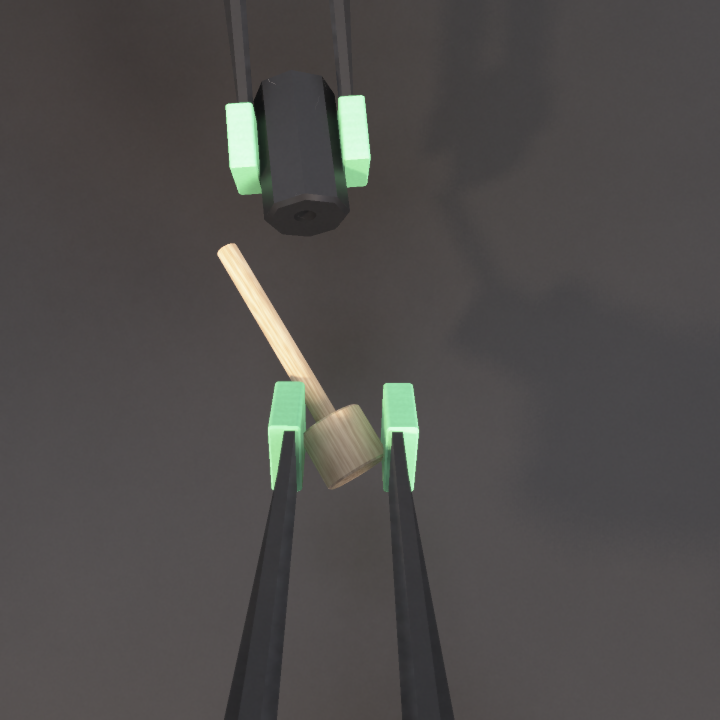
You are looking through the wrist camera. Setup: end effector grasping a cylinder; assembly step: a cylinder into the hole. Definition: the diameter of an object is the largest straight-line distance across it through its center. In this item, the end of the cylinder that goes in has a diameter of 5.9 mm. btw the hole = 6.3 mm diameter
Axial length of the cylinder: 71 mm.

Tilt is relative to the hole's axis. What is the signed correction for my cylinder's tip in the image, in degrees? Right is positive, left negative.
23.9°

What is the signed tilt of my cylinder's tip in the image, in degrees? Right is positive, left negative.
-23.9°

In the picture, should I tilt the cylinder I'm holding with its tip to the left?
No

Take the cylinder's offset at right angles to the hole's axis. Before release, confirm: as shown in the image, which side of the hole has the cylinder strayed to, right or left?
Left

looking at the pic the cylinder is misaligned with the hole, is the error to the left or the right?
to the left

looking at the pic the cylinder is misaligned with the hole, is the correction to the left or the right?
to the right
